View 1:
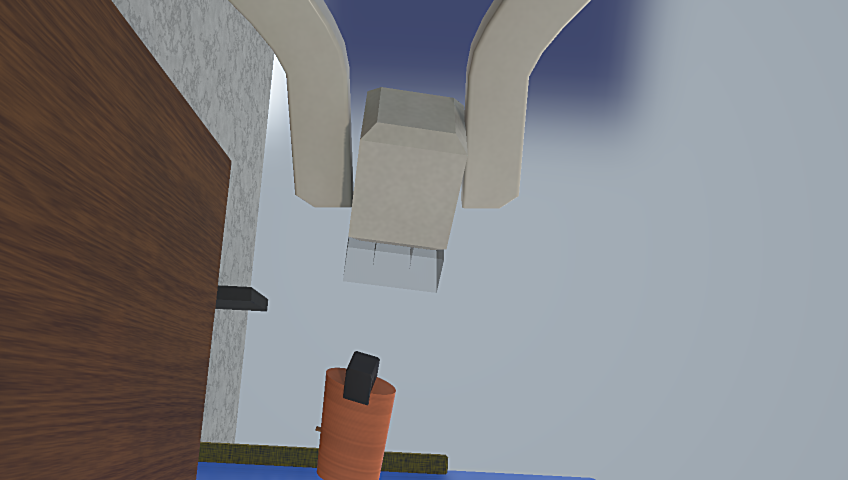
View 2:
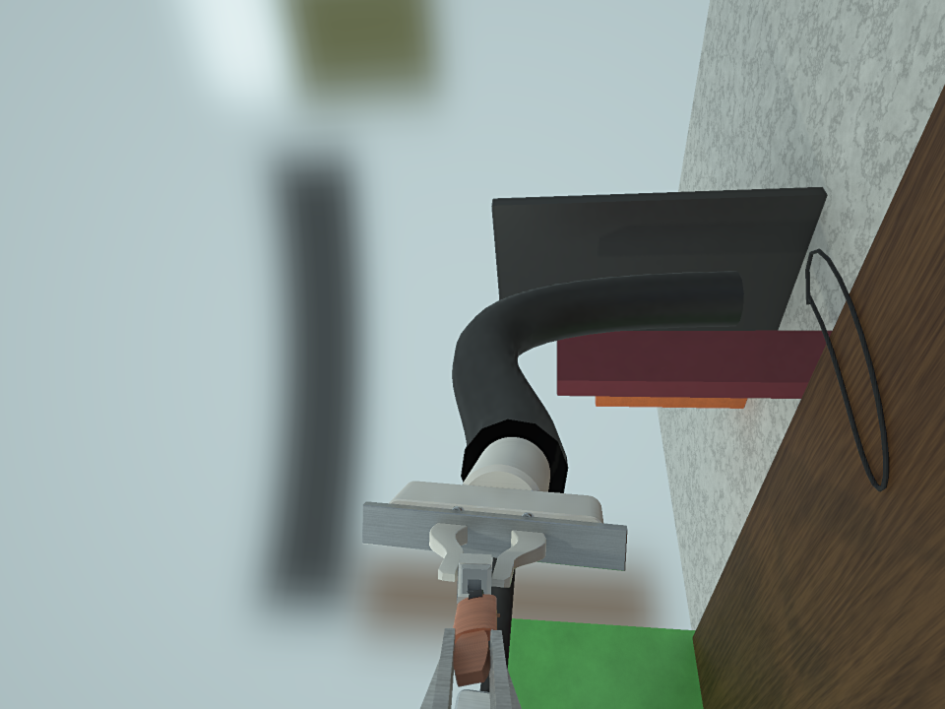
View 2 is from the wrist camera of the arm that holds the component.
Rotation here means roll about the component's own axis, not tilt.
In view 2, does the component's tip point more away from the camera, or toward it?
Away
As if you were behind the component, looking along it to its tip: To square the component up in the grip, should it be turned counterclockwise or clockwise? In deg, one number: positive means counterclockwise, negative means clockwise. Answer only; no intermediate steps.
-13
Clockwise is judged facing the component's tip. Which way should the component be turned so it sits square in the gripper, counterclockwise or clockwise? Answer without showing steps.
Counterclockwise
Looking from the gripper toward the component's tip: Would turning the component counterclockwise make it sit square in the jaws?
No
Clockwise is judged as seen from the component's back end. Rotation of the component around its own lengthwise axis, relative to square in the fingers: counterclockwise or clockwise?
Counterclockwise
